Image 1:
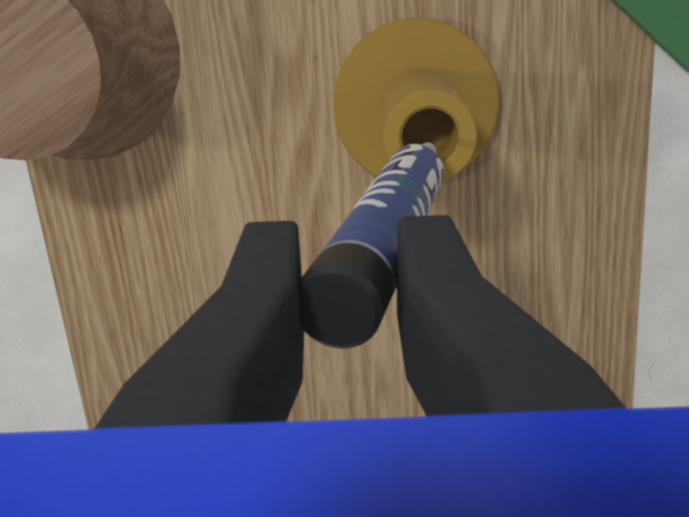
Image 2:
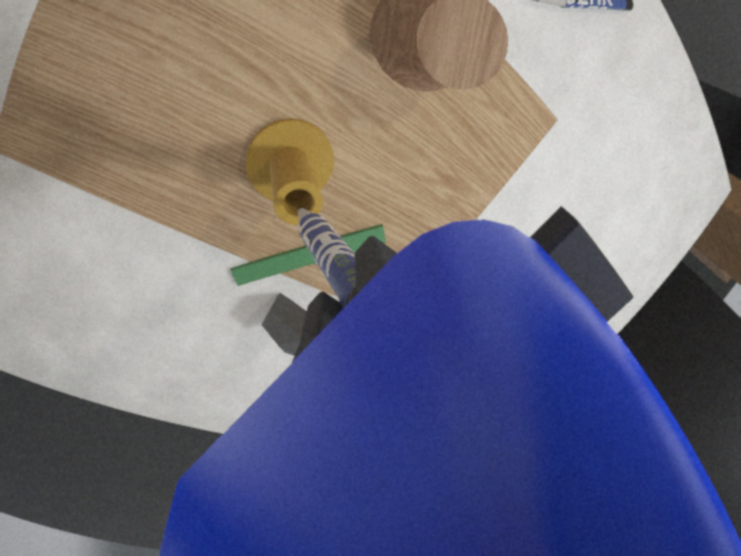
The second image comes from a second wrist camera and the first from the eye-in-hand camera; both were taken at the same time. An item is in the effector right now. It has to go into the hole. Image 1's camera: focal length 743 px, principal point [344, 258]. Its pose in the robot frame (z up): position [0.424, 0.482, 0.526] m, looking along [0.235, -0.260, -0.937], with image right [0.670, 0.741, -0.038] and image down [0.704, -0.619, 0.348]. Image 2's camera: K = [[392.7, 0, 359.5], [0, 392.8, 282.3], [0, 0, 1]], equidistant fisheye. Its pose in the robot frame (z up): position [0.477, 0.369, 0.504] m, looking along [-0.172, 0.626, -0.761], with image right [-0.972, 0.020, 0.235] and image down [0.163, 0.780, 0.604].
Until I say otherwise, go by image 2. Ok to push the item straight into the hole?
No. Tilt the item's back end 8 degrees to the left and 8 degrees away from the viewer, pivoting on its leading end. Then guide it straight in.
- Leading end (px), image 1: [431, 143]
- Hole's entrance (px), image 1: [430, 137]
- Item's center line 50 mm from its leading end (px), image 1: [403, 192]
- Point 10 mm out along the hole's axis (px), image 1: [432, 144]
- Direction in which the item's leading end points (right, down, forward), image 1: [0.23, -0.36, 0.90]
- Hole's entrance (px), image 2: [298, 203]
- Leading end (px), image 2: [298, 207]
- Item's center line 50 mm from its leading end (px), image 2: [322, 241]
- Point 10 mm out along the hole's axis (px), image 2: [300, 211]
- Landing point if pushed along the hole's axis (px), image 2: [297, 203]
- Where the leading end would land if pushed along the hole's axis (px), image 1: [430, 139]
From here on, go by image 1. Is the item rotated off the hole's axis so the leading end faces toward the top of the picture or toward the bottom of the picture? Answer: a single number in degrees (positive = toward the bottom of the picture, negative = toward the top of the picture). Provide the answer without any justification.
-1
